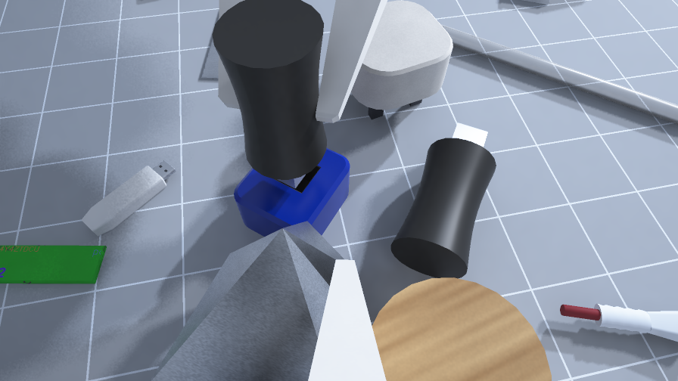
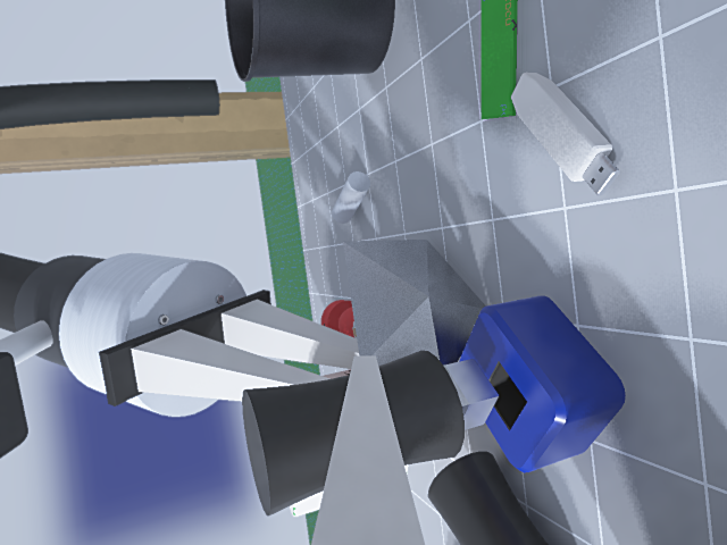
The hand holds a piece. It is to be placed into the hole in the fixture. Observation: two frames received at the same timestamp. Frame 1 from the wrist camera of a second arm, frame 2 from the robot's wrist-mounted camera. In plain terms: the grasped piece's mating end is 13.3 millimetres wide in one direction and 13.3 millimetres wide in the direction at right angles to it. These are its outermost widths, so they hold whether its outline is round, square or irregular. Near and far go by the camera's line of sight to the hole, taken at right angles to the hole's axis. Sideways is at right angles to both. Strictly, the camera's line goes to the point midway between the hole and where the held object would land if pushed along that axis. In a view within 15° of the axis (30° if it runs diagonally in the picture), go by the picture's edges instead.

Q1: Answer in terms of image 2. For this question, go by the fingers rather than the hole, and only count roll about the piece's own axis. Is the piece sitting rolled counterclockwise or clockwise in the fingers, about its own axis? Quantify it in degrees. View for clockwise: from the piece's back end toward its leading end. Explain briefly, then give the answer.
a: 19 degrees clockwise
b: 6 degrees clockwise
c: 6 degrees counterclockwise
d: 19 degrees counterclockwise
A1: Across its leading end, its midline runs from (468, 373) to (491, 409)
Square in the fingers, that would run from (467, 378) to (493, 404)
So it's rolled about 19° clockwise
Final answer: a
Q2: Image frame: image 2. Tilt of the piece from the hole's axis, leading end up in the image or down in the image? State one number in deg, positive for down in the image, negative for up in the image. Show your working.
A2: Leading end at (479, 391)
50 mm back along its center line: (310, 436)
If it were straight, that would be at (310, 436)
The difference has a component of 0.0 px down in the image
At about 4.21 px/mm, that's 0.0 / 4.21 = 0.0 mm
Its back end leans asin(0.0 / 50) = 0° that way
Final answer: 0
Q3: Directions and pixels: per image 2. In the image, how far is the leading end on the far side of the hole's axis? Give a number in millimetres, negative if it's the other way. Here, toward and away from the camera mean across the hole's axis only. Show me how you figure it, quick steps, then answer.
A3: Image 2: leading end at (479, 391), hole at (504, 395)
Image 1: leading end at (290, 169), hole at (296, 172)
Let g be the gap along the axis, d the offset away from image 2's camera, and s the offset downward in image 2
s ≈ -3.0 mm
In image 2 it looks 5.9 mm out along the axis: 0.83 g + 0.55 d + 0.01 s = 5.9
In image 1 it looks 1.4 mm out along the axis: 0.57 g - 0.76 d + 0.32 s = 1.4
Solving: g = 6.1 mm, d = 1.5 mm
Final answer: 1.5
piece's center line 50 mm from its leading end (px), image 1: (274, 69)
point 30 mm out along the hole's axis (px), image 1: (289, 122)
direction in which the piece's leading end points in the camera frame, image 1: [-0.02, 0.53, 0.85]
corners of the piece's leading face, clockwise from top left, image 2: (474, 359), (499, 395), (485, 422), (462, 386)
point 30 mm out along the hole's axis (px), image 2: (410, 421)
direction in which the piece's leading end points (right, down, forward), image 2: [0.92, -0.14, 0.37]
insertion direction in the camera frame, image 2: [0.92, -0.14, 0.37]
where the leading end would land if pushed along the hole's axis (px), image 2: (497, 386)
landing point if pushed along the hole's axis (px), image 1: (291, 178)
